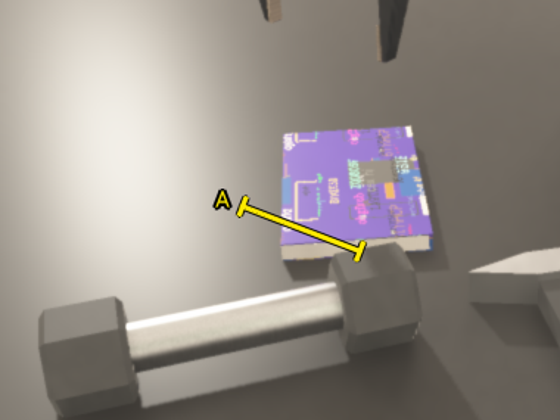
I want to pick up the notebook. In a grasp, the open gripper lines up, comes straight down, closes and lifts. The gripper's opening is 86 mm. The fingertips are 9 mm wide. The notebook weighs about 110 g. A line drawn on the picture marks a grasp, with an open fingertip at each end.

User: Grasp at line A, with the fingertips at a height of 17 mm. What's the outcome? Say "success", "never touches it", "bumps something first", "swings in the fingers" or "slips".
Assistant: never touches it
